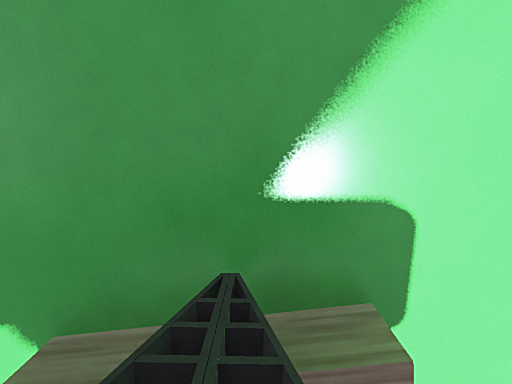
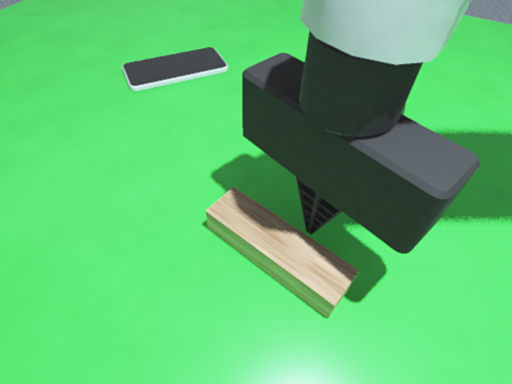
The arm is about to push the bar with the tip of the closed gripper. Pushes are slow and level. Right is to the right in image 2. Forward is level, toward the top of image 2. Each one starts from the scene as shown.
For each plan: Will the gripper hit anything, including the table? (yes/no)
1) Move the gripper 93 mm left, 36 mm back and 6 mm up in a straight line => yes
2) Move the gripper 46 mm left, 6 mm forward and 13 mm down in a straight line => yes
